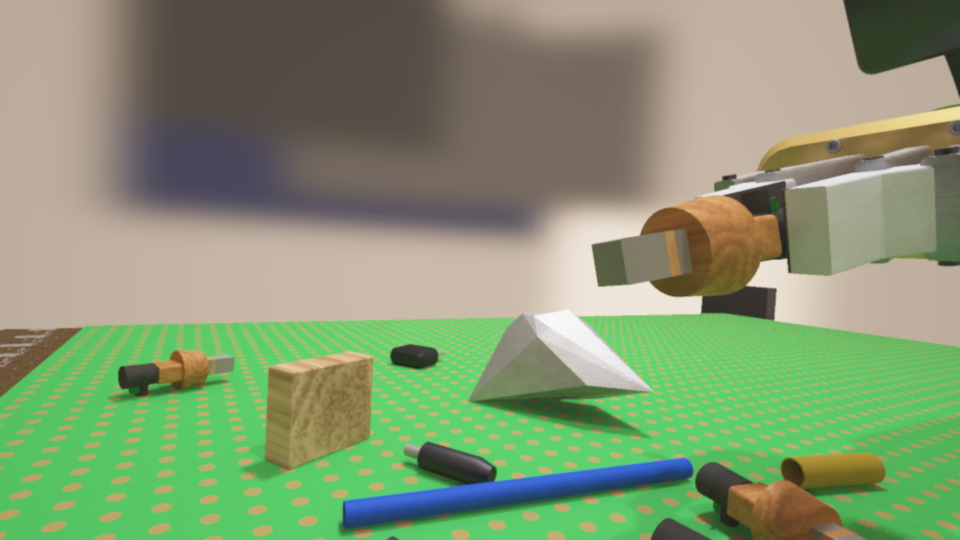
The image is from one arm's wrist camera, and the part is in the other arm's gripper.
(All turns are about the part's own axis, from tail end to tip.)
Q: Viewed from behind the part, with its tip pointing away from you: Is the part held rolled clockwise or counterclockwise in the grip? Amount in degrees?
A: 7 deg clockwise
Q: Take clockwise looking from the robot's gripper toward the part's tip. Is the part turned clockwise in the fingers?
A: yes
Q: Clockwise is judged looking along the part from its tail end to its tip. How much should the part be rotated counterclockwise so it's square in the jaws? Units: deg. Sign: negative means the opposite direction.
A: +7
